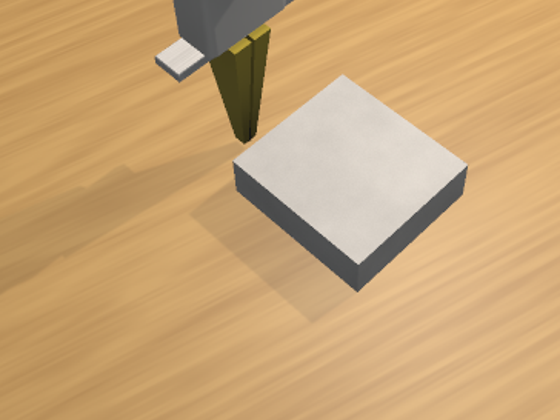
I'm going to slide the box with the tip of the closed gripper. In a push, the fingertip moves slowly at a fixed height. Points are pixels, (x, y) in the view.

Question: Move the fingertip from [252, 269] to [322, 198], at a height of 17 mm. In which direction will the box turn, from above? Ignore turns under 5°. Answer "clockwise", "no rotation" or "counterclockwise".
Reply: no rotation
